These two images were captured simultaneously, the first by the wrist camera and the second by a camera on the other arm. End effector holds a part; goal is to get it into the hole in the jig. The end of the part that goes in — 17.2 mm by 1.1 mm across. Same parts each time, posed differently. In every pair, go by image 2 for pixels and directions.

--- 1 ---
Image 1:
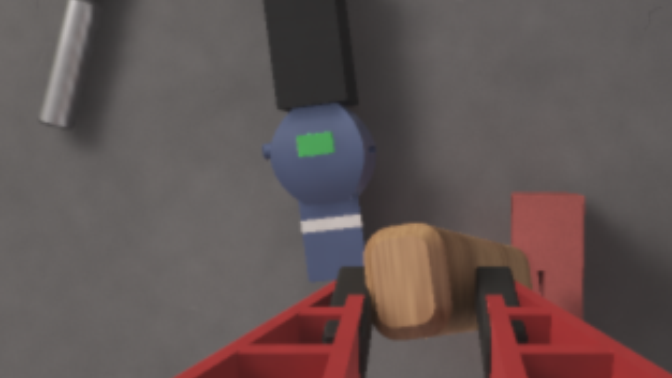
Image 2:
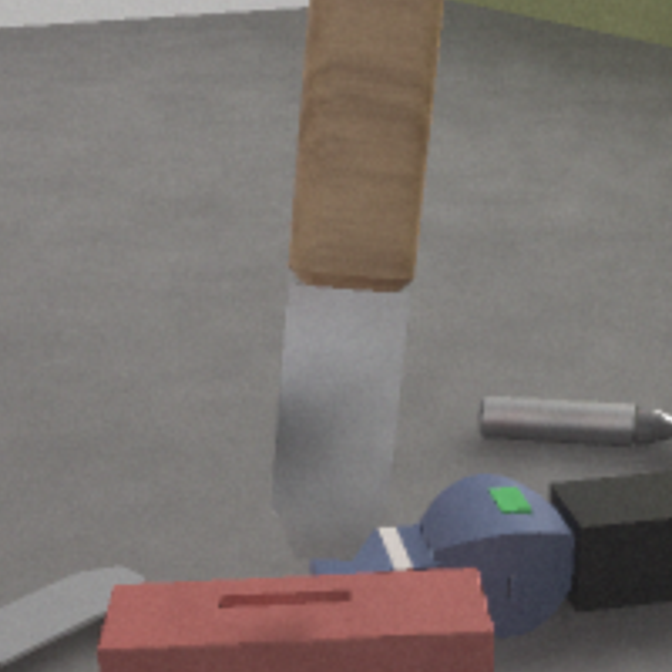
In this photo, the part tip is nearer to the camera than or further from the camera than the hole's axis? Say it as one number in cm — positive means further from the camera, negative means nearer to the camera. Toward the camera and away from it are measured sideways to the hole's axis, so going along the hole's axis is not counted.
0.0
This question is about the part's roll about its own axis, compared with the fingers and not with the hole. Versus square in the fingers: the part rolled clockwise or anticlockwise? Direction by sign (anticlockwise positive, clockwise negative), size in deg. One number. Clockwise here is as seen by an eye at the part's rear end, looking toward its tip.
7.1
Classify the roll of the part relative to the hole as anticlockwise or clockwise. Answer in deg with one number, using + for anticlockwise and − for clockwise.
9.0
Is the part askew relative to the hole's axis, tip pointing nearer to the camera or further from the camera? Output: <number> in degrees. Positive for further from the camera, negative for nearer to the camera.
-12.6
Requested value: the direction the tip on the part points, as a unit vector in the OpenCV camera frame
[-0.09, 0.95, 0.29]

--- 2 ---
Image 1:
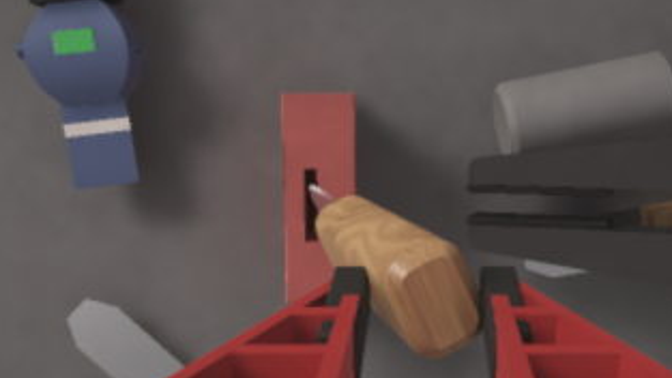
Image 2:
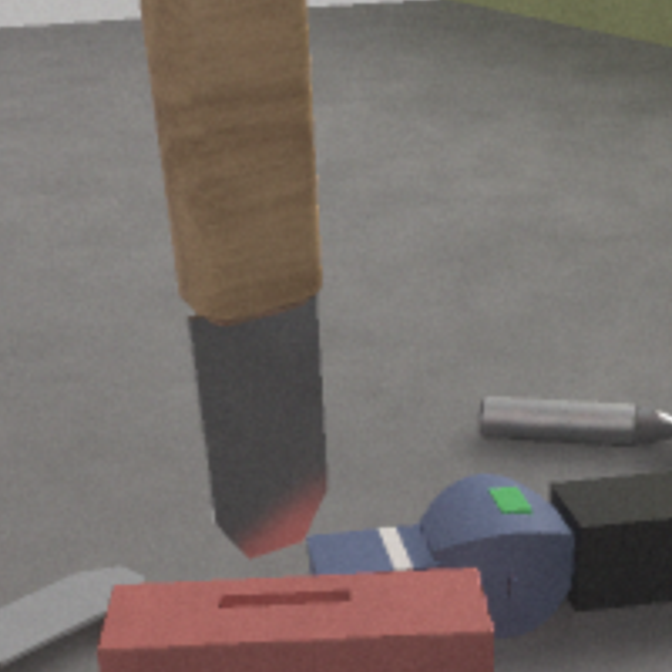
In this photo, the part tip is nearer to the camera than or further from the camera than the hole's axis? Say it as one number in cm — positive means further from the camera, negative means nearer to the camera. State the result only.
-0.3
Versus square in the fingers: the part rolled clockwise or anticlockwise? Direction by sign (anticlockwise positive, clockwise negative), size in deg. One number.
24.5
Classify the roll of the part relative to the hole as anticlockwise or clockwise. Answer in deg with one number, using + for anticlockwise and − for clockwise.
24.7
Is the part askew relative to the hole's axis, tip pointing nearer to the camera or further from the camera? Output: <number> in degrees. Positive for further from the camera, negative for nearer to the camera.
10.1
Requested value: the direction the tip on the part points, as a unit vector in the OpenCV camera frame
[0.04, 0.77, 0.64]

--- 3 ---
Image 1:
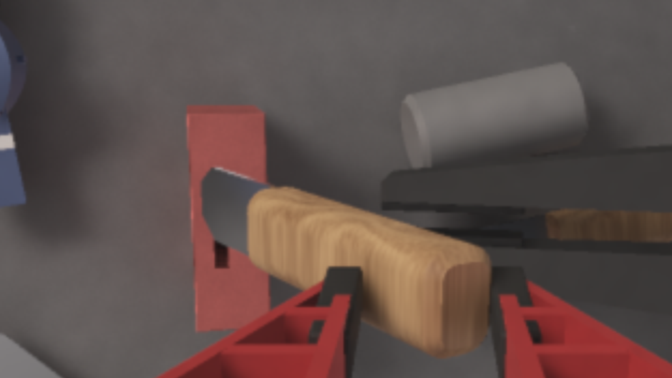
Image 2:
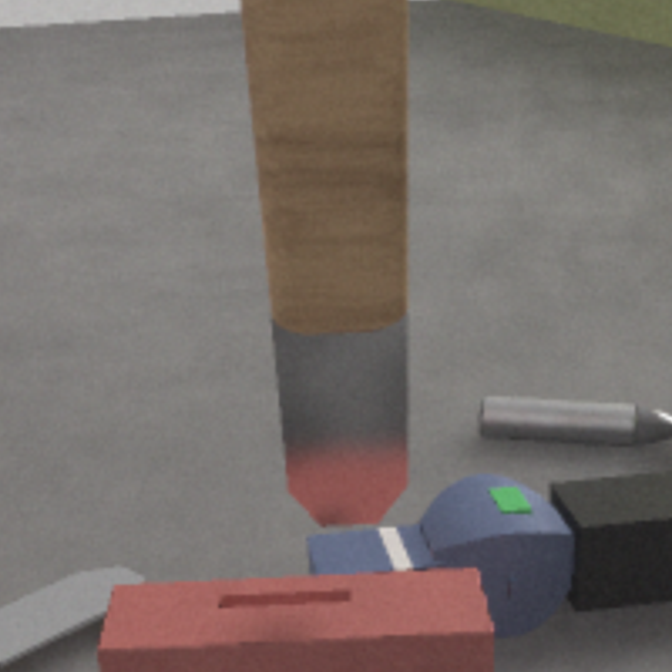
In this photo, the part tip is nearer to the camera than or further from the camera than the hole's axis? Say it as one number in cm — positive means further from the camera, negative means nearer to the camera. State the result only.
0.4
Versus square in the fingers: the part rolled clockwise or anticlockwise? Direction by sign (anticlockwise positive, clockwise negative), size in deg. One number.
-1.2
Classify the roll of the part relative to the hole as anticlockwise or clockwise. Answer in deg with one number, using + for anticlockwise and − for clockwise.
0.0
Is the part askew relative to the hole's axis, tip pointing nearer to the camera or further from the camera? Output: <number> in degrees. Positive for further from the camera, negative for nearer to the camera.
20.3
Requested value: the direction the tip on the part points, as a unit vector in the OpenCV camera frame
[0.04, 0.64, 0.77]

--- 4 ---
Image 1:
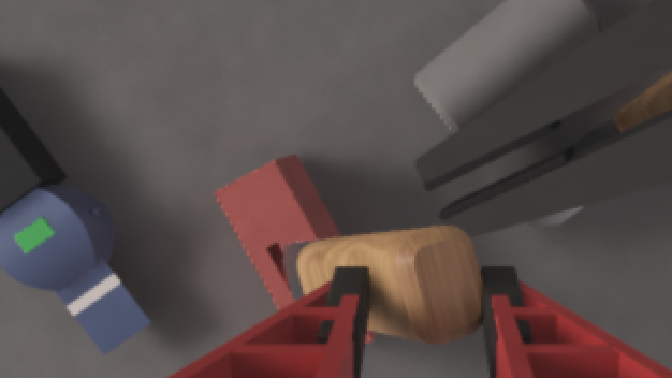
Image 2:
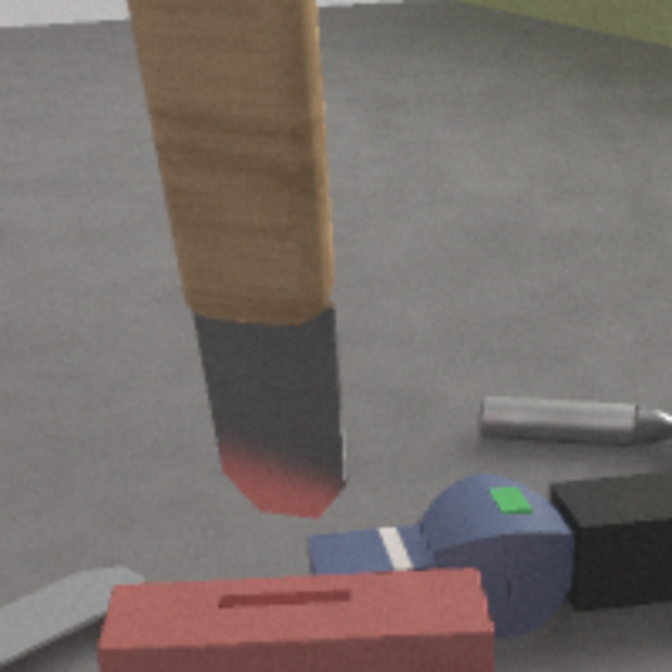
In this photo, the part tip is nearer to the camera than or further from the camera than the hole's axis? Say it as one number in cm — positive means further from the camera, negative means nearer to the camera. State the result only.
-0.3
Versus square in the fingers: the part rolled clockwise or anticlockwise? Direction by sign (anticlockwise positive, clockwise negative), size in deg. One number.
15.1
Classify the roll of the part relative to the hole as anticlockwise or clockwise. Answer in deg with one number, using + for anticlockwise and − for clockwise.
-14.4
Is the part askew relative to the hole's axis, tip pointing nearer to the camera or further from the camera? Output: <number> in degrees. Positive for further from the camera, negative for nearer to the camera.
23.4
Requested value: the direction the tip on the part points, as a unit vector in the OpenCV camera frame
[0.05, 0.60, 0.80]

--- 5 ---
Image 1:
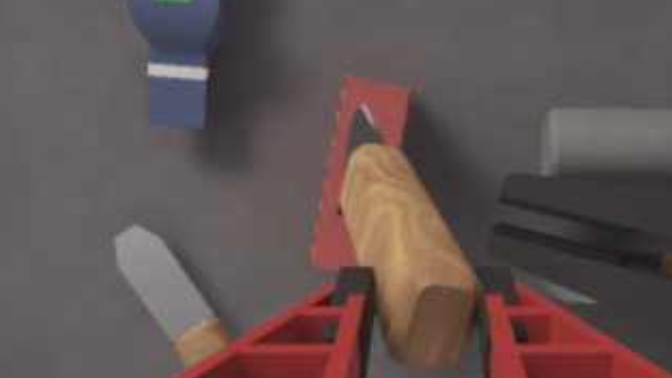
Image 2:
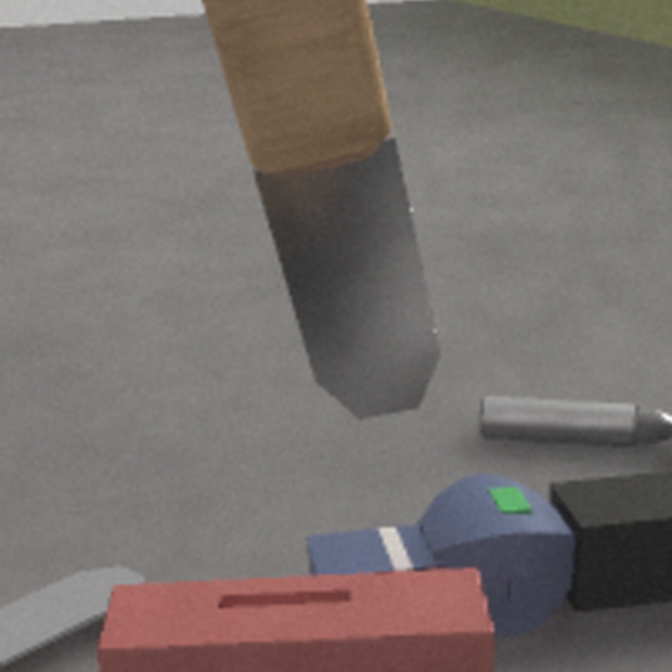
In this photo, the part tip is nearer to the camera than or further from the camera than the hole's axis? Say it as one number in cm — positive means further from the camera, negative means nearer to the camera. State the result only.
0.1
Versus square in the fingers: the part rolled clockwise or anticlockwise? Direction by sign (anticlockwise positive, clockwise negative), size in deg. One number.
-15.7
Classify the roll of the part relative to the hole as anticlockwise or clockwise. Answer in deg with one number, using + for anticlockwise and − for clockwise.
-2.5
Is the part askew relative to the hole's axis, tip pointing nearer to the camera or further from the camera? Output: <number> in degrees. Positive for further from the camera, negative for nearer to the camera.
14.7
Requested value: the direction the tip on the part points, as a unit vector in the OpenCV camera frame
[0.22, 0.69, 0.69]

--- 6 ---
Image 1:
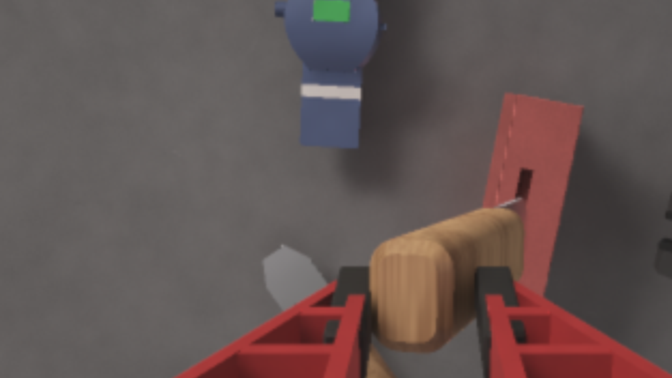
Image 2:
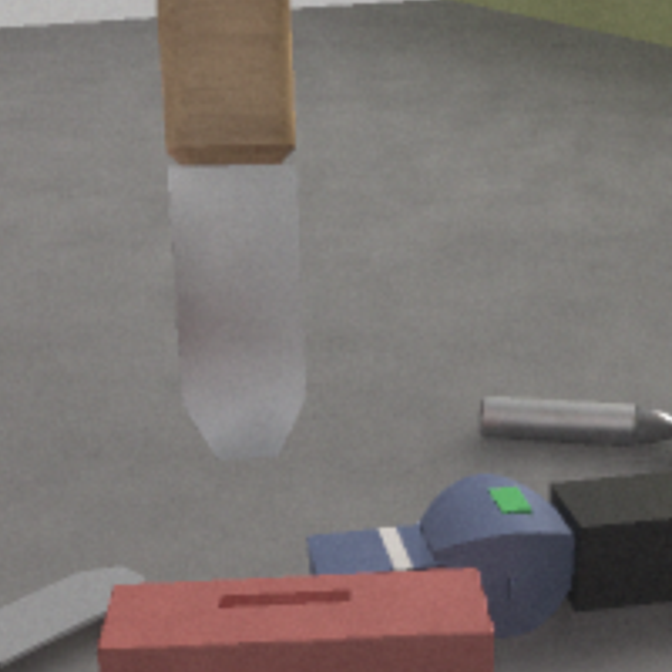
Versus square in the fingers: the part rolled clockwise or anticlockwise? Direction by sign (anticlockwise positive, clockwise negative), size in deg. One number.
-0.5
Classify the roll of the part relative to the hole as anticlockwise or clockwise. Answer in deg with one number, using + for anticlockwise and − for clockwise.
10.4
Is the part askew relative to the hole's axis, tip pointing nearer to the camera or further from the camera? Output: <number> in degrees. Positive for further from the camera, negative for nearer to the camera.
-15.9
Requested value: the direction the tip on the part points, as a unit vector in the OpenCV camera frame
[0.04, 0.97, 0.24]
